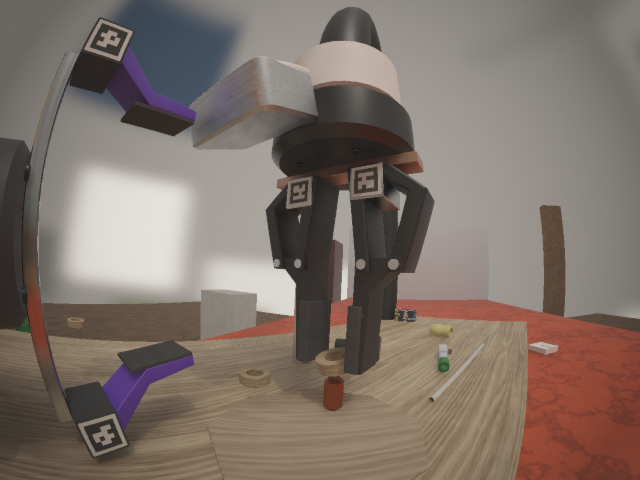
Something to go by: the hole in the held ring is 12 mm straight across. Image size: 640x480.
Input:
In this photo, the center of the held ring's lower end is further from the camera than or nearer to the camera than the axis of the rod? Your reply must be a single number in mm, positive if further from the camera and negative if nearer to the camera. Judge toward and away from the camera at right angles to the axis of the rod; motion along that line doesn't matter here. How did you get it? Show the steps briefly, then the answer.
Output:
Lower end at (337, 366), rod at (334, 377)
Gap along the axis ≈ 5.5 mm
Pushed straight on, it lands at (336, 375)
Its miss has a component of 1.3 px further from the camera
Scale that way ≈ 0.68 px/mm
Offset = 1.3 / 0.68 = 1.9 mm
Answer: +1.9
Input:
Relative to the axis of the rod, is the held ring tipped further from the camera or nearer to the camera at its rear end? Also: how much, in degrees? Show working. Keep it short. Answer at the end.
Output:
Lower end at (337, 366)
10 mm back along its center line: (334, 350)
If it were straight, that would be at (338, 349)
The difference has a component of 0.7 px nearer to the camera
At about 0.52 px/mm, that's 0.7 / 0.52 = 1.3 mm
Its rear end leans asin(1.3 / 10) = 7° that way, so its lower end points further from the camera
Answer: 7° nearer
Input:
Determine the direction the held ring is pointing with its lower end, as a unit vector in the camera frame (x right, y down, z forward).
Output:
[0.17, 0.99, -0.02]
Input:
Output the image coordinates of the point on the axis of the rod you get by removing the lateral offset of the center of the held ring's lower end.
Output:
(335, 367)
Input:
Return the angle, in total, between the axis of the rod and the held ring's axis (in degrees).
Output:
14
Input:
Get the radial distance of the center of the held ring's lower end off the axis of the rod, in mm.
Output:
2.2
